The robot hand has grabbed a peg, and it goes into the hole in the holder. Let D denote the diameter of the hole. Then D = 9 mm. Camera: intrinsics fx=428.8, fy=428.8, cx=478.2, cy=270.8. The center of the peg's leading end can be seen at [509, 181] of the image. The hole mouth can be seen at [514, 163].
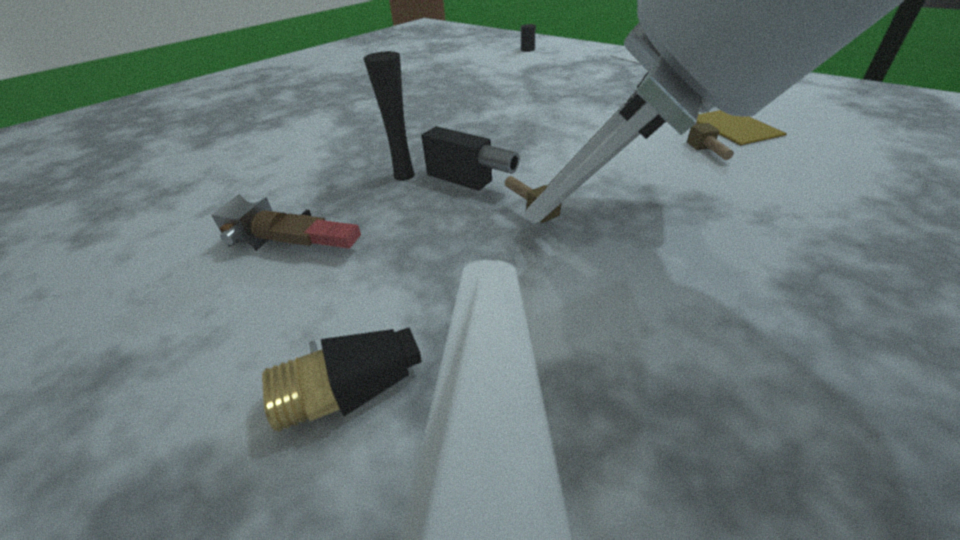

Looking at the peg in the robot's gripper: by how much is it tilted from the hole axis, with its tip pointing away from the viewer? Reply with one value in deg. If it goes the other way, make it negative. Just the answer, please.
16

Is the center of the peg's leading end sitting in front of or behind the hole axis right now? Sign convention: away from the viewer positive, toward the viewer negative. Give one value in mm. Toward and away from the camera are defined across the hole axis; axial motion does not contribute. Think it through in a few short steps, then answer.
Tip at [509, 181], hole at [514, 163]
Gap along the axis ≈ 3.0 mm
Pushed straight in, it lands at [504, 180]
Its miss has a component of 4.5 px toward the viewer
Scale that way ≈ 0.81 px/mm
Offset = 4.5 / 0.81 = 5.6 mm
=> -5.6

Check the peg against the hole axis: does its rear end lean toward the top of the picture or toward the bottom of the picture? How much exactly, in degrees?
12° down

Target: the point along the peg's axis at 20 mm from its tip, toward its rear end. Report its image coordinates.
[531, 195]

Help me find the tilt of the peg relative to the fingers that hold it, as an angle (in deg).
61

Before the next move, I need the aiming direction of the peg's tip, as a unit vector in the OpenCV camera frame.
[-0.57, -0.53, 0.63]
